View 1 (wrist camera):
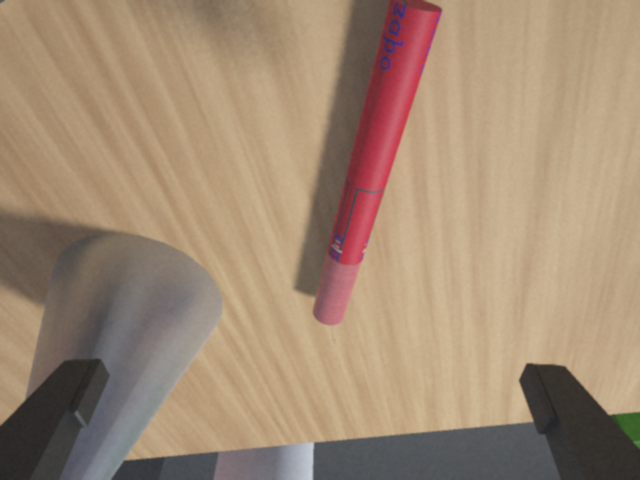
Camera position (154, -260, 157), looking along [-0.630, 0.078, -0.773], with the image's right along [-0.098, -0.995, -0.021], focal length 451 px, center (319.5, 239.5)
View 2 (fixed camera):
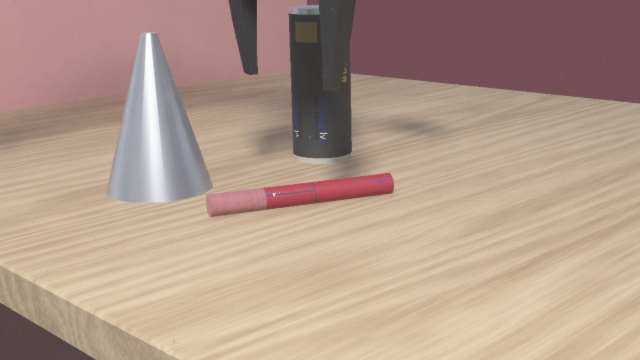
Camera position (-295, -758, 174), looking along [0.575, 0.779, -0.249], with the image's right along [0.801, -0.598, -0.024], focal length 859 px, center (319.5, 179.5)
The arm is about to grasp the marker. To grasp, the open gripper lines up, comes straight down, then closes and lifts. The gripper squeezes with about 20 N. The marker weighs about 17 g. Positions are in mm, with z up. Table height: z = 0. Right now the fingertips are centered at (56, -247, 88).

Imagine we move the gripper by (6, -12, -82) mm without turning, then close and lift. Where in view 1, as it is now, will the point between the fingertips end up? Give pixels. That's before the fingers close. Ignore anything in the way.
(348, 177)

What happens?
It's held firmly, and lifts cleanly.

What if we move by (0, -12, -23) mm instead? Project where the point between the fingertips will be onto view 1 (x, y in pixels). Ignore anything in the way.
(353, 300)

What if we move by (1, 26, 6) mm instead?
(206, 389)
